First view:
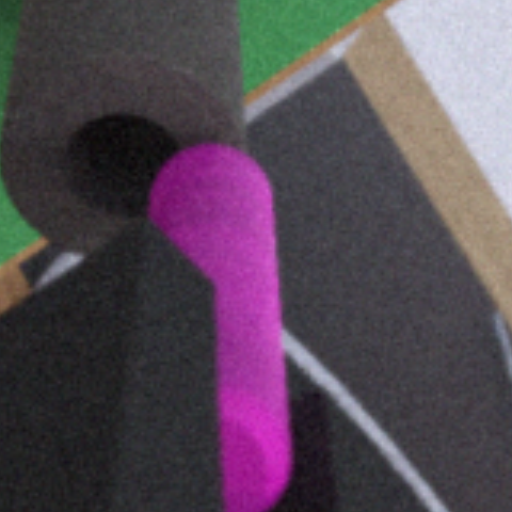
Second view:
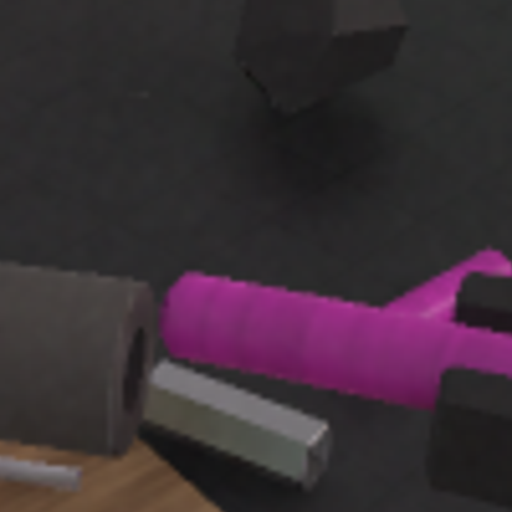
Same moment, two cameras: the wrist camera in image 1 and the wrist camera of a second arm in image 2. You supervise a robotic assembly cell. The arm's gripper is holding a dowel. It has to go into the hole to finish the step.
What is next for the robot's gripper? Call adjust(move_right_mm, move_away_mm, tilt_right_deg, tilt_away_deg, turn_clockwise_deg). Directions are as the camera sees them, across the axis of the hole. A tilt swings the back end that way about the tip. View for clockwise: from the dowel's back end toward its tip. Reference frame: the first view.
adjust(-7.9, -0.5, 2, 15, 0)
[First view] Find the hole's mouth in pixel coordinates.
[123, 166]
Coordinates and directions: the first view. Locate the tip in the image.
[211, 197]
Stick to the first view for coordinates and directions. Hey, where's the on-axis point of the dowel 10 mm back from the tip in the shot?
[209, 239]
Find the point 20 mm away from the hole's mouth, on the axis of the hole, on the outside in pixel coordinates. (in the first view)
[115, 309]
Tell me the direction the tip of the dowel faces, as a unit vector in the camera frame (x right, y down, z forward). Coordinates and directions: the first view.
[0.03, -0.49, 0.87]
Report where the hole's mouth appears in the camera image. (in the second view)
[134, 371]
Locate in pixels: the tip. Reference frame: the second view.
[174, 313]
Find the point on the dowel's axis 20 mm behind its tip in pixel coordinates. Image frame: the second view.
[324, 342]
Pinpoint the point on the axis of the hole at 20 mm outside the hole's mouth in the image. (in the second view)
[293, 396]
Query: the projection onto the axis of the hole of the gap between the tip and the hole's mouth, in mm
4
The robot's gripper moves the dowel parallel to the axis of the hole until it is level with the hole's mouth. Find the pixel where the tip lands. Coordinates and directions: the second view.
[144, 309]
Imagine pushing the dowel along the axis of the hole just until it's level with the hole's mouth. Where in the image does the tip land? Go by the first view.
[210, 172]
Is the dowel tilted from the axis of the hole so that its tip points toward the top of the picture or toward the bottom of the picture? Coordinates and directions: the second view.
up
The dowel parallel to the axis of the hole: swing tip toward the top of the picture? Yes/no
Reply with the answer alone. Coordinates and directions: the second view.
no
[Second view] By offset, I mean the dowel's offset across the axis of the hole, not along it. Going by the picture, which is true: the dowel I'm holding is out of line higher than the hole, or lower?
higher
